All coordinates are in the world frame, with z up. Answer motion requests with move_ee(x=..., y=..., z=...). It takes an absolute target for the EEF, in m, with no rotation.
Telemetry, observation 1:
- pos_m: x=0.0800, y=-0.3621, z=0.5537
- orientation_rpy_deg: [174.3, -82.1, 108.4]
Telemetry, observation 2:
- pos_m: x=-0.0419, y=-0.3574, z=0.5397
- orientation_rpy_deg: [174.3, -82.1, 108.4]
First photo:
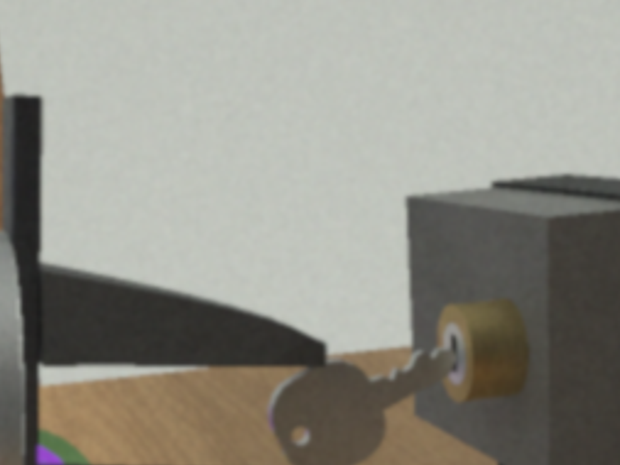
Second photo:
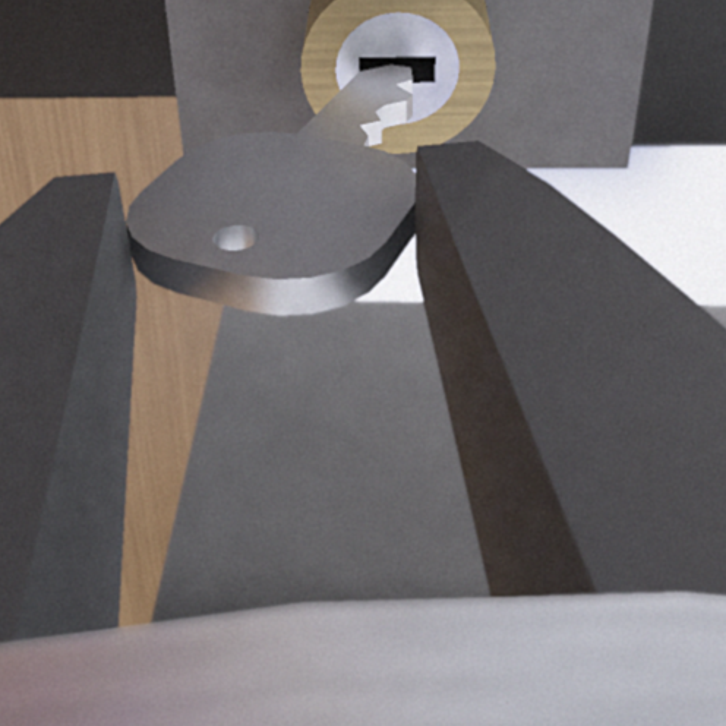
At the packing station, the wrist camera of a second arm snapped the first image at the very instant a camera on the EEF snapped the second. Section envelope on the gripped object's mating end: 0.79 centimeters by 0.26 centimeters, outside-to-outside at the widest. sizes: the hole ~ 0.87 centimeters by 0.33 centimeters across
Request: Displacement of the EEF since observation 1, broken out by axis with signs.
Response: x=-0.1219, y=0.0047, z=-0.0140
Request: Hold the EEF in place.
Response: move_ee(x=-0.0419, y=-0.3574, z=0.5397)
